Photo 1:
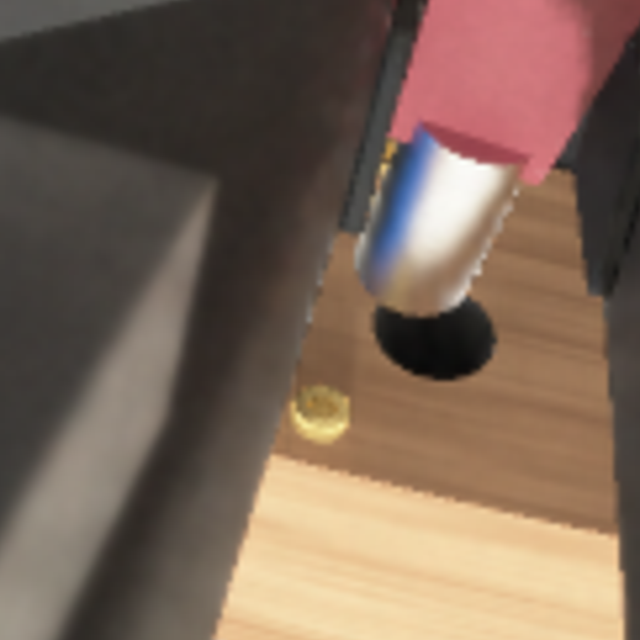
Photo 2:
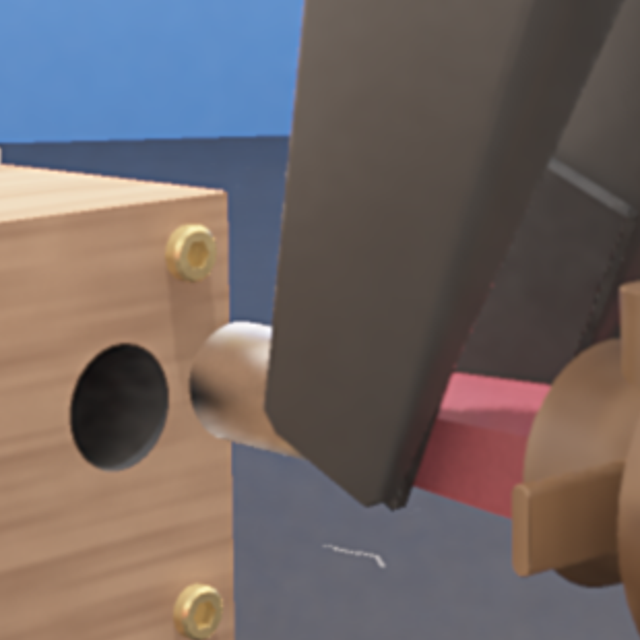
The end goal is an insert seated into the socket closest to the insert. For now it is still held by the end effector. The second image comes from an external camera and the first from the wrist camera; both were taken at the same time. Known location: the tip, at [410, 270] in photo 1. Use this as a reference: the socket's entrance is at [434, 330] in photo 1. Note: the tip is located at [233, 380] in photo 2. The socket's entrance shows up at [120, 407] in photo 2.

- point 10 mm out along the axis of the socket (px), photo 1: [456, 264]
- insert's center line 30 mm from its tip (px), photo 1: [517, 30]
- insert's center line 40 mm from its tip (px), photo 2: [548, 449]
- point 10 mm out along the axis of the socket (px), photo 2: [189, 424]
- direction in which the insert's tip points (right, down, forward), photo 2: [-0.61, -0.10, 0.79]
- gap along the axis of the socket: 12 mm
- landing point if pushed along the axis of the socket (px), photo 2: [152, 363]
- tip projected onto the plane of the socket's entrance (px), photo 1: [387, 347]

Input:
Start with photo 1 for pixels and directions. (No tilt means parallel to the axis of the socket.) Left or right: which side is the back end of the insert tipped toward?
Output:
Right

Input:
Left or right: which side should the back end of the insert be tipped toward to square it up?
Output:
Left

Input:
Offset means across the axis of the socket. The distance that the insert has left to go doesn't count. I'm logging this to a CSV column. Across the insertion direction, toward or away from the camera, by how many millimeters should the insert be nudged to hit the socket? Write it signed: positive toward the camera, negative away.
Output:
-4
